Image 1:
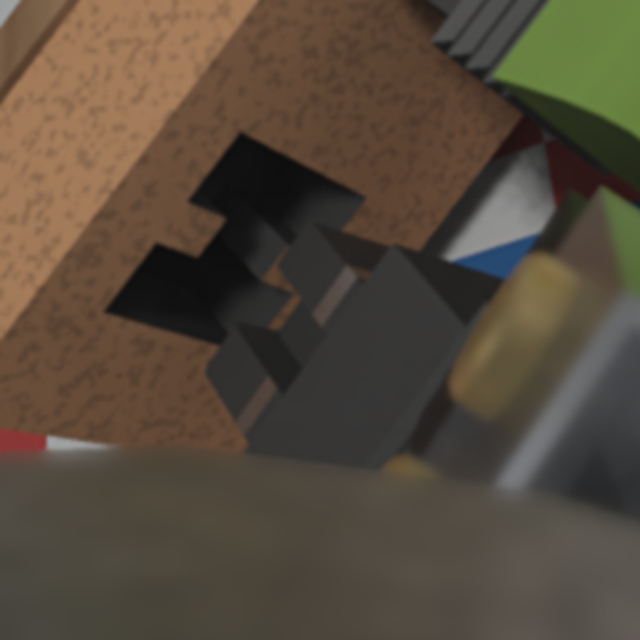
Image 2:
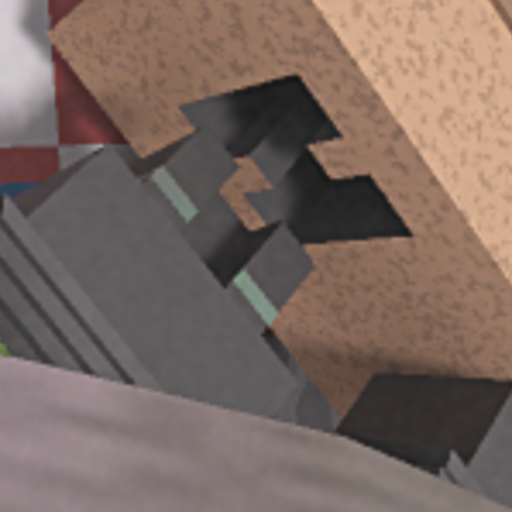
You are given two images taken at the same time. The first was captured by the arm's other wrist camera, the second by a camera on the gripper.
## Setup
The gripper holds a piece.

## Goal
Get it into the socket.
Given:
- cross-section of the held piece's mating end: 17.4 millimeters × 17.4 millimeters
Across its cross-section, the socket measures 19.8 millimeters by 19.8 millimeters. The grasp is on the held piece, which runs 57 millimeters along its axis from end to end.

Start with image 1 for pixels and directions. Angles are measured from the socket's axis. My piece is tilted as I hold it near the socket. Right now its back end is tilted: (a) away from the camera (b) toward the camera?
b
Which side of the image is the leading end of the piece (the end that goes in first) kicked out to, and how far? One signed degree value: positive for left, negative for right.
-5°
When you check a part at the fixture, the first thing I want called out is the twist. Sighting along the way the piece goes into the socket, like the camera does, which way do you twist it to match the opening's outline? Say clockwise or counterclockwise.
clockwise
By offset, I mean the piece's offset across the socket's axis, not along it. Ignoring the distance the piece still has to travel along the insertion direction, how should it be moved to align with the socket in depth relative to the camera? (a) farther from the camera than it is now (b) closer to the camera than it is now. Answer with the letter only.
b
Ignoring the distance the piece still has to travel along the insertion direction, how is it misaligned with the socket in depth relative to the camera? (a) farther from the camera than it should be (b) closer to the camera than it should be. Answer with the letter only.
a
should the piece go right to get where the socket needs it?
no
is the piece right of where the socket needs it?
yes
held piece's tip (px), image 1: [322, 309]
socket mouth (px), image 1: [244, 250]
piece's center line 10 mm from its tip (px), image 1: [374, 377]
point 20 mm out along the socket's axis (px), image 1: [370, 382]
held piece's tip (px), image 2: [212, 213]
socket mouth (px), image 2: [289, 167]
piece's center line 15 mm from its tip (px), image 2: [122, 309]
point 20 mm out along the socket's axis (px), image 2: [170, 308]
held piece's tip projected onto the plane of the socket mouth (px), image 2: [249, 171]
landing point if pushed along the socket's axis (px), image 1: [283, 269]
